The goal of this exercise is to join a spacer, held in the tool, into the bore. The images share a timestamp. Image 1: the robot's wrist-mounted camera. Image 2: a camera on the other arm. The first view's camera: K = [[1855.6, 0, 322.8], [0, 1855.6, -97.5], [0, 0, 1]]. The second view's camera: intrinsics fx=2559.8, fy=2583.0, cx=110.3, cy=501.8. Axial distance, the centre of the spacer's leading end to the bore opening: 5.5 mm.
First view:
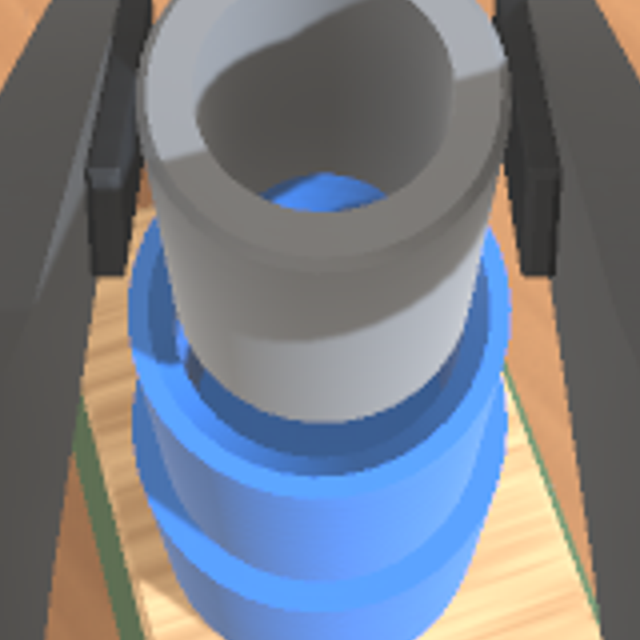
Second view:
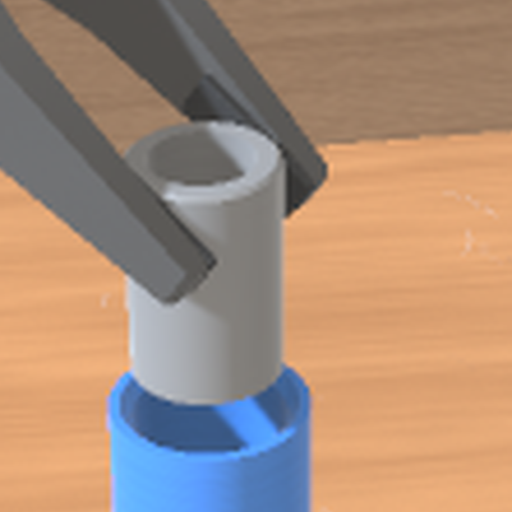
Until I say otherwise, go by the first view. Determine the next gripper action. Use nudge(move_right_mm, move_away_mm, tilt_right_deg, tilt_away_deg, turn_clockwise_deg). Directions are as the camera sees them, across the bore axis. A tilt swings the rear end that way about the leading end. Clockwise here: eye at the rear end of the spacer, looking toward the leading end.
nudge(-0.2, 0.0, 0, 0, 0)
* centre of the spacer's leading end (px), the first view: x=322, y=272
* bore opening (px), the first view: x=319, y=302
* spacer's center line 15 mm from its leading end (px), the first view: x=323, y=175
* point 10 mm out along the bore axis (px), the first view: x=318, y=245
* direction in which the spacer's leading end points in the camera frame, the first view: [0.00, 0.50, 0.86]
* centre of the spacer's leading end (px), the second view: x=207, y=361
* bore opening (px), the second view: x=209, y=401
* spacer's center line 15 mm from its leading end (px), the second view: x=204, y=246
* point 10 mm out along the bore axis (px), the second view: x=207, y=327
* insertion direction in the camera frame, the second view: [0.04, 0.81, 0.59]
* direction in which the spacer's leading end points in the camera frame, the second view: [0.05, 0.81, 0.59]
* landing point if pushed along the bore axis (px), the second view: x=208, y=402
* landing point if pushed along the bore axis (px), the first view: x=322, y=302
